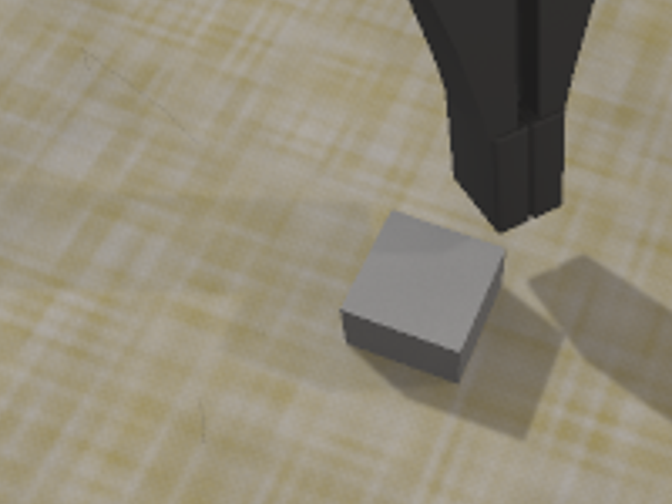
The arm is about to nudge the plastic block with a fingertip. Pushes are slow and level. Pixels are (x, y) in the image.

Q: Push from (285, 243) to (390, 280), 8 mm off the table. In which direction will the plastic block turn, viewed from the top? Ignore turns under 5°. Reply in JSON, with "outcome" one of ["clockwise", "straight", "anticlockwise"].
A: {"outcome": "straight"}
